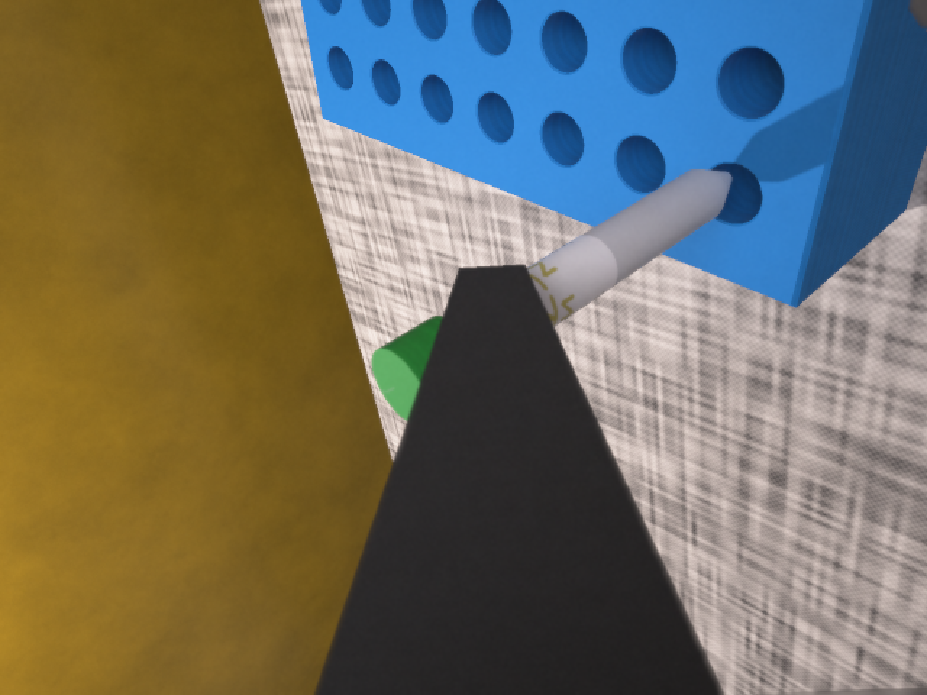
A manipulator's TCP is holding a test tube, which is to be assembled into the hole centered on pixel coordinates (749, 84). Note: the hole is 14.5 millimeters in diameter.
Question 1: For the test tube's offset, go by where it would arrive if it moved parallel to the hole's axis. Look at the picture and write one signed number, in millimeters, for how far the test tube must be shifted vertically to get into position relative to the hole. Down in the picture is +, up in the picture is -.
-14.6 mm
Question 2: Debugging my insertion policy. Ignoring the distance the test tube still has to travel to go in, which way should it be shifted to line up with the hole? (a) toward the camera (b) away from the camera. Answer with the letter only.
a
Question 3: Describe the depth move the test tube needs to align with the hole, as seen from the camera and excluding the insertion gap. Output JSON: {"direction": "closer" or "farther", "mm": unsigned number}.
{"direction": "closer", "mm": 14.7}
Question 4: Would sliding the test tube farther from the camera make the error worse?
Yes
